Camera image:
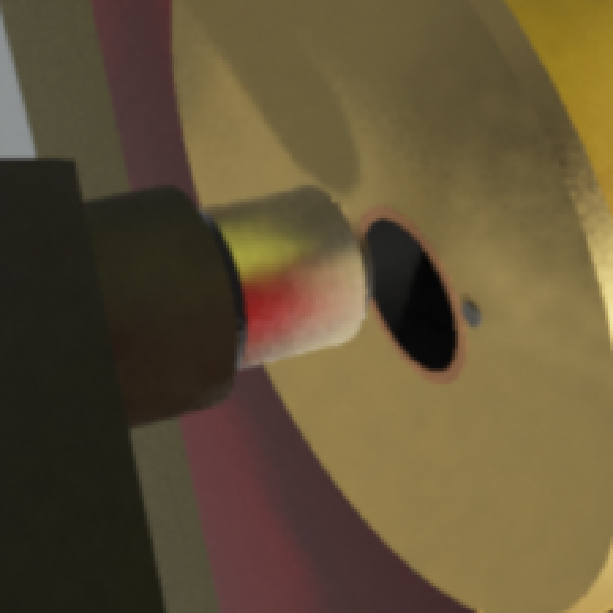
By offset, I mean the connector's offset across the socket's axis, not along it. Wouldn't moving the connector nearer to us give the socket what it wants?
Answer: No
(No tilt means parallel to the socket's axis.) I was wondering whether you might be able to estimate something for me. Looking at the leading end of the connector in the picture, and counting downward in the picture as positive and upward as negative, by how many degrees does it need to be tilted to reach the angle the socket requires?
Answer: -6.9°
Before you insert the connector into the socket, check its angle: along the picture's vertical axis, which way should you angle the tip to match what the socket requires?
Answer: Up
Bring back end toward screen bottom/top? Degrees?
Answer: Toward screen bottom, 6.9°
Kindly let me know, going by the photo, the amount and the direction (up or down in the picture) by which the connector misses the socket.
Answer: Up, 4.7 mm
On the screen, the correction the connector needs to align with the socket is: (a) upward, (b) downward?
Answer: (b) downward
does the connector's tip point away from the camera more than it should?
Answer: yes
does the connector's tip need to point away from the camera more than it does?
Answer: no
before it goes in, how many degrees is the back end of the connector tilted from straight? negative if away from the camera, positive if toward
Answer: +5.5°
